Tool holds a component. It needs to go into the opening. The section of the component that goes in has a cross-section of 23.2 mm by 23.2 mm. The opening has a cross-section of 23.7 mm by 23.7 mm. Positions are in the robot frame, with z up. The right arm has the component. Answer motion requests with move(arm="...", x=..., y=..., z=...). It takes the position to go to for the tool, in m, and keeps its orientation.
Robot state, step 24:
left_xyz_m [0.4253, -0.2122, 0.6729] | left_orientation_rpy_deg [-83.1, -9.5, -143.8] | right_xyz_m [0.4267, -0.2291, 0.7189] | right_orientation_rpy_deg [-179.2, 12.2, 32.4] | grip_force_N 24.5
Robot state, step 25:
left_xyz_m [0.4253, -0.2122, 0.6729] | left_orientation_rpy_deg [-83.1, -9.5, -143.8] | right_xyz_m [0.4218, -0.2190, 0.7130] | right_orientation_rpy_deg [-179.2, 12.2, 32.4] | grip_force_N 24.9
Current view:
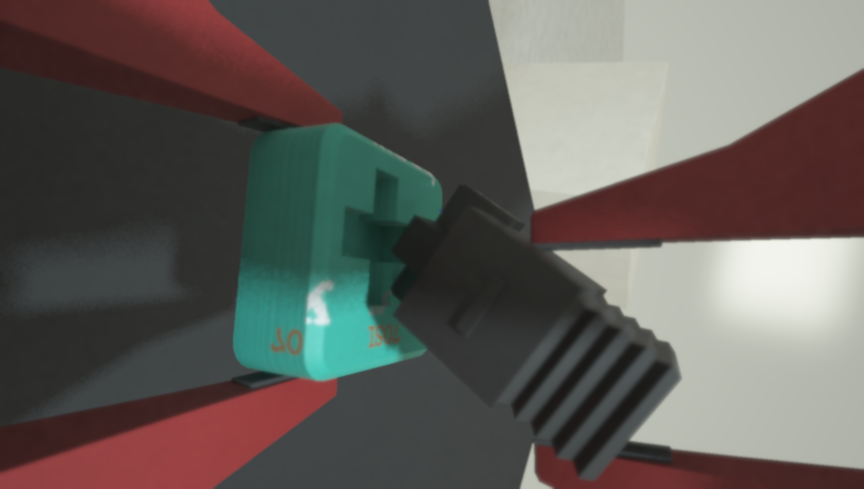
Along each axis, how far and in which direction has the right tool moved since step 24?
[-0.0049, 0.0101, -0.0059]
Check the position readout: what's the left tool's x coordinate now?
0.4253
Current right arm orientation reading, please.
[-179.2, 12.2, 32.4]
